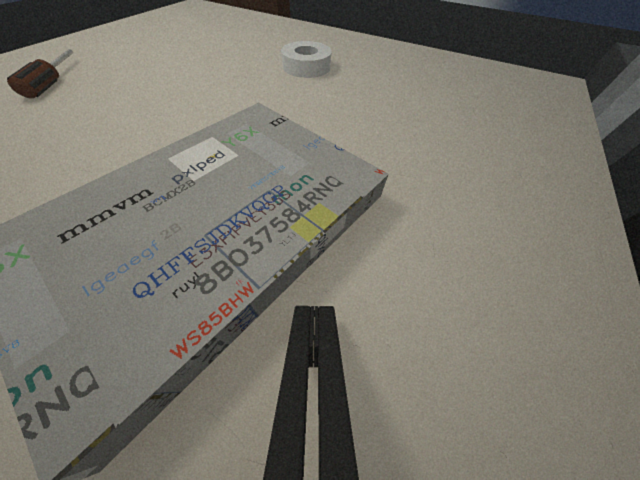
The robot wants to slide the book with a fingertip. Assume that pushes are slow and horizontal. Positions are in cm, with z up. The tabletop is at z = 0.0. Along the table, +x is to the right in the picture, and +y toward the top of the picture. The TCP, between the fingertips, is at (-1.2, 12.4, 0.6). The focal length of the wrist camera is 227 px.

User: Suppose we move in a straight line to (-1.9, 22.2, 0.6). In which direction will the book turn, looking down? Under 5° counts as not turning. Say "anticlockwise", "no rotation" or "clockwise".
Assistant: anticlockwise

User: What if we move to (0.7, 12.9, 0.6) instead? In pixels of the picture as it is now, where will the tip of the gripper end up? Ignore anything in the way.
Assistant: (347, 306)
